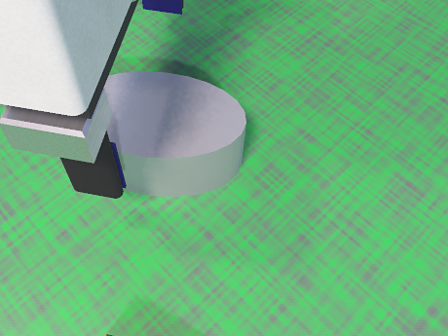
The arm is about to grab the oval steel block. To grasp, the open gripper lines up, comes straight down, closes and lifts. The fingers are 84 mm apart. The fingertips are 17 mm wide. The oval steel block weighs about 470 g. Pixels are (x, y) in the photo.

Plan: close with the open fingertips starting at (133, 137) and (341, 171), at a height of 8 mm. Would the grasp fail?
Yes
